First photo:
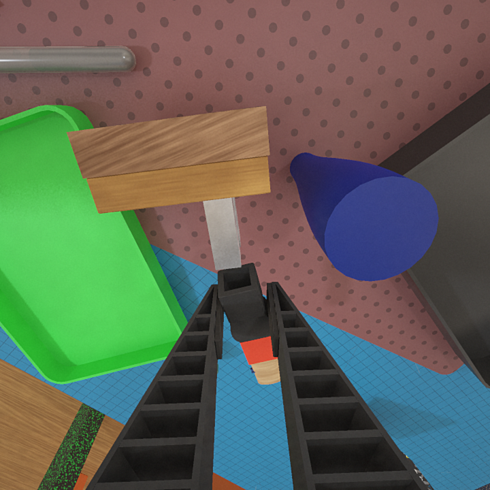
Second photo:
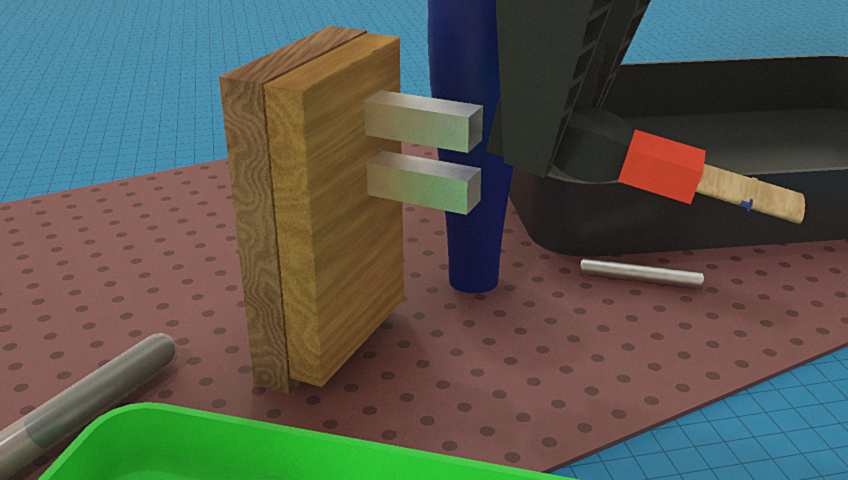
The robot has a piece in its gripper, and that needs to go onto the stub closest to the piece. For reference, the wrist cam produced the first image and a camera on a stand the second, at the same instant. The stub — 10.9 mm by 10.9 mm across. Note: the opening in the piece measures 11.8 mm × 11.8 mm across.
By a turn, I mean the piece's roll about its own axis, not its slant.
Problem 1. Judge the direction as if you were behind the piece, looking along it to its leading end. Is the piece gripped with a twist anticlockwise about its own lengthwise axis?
no
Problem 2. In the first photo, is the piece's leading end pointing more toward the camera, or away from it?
toward
